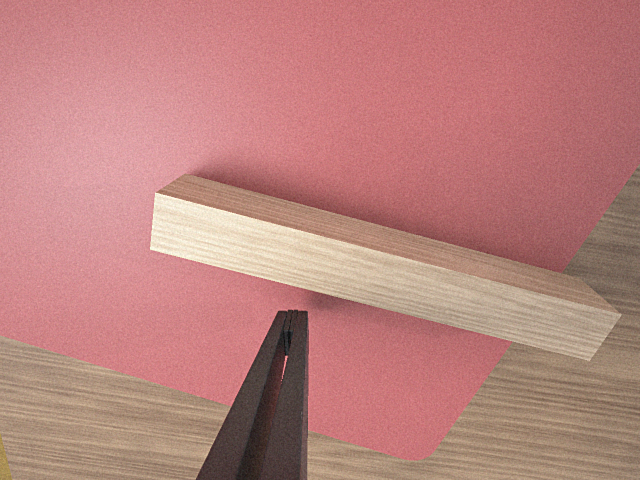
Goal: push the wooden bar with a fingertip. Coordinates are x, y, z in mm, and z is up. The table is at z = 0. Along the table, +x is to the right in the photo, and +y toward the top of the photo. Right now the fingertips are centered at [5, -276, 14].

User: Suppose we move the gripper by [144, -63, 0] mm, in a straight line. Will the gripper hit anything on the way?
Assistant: No

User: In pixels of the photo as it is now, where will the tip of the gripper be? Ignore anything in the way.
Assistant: [575, 430]

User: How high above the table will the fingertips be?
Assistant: 14 mm
